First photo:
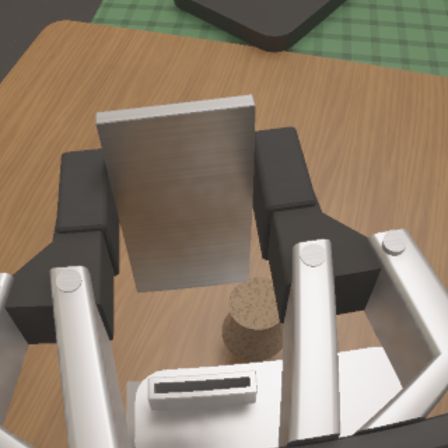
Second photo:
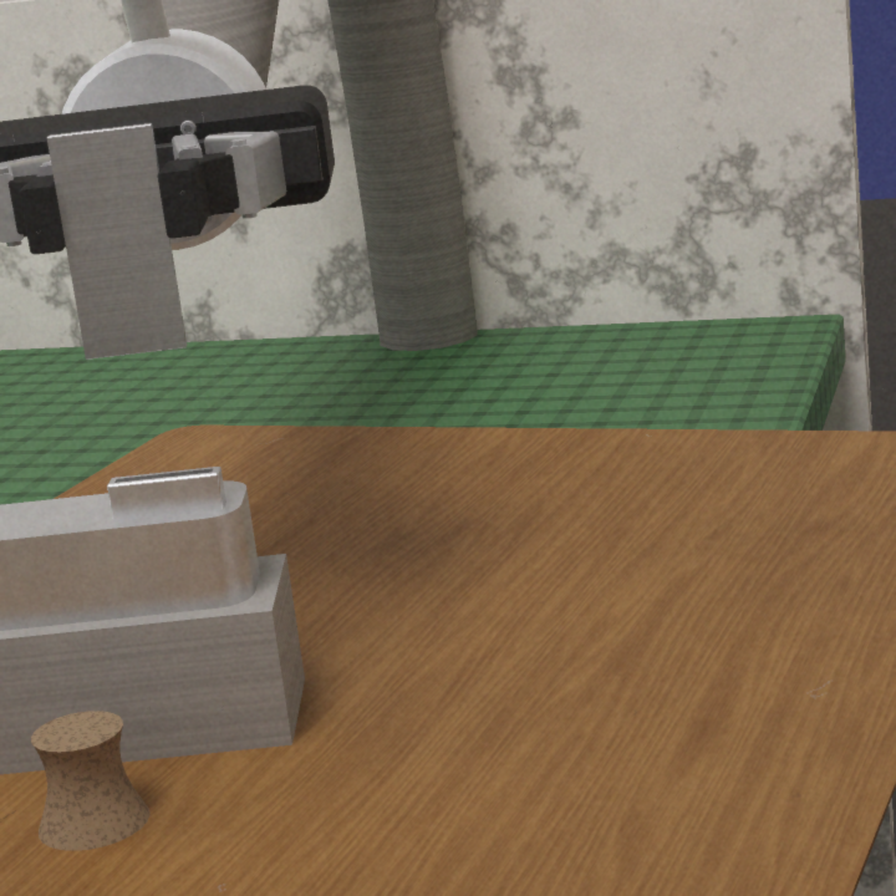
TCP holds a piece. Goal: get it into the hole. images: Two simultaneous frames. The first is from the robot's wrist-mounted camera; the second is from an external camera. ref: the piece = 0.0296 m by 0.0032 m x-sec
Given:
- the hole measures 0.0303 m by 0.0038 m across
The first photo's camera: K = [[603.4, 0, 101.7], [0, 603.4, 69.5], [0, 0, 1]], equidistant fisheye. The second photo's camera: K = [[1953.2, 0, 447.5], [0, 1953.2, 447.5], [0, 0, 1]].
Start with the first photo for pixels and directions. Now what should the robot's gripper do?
Move the piece 14.3 mm toward the viewer. Then push it straight in.
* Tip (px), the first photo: (192, 283)
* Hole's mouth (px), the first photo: (202, 385)
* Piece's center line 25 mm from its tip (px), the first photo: (187, 231)
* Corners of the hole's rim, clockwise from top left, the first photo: (153, 382), (250, 375), (251, 386), (153, 393)
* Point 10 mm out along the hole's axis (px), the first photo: (201, 374)
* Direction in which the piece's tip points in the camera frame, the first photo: [0.16, 0.76, 0.63]
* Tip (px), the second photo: (136, 352)
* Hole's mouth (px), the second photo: (164, 475)
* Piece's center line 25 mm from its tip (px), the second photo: (122, 269)
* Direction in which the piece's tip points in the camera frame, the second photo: [0.11, 0.95, 0.29]
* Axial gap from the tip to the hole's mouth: 42.9 mm
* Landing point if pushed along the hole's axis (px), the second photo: (159, 490)
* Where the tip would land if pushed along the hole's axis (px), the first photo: (197, 345)
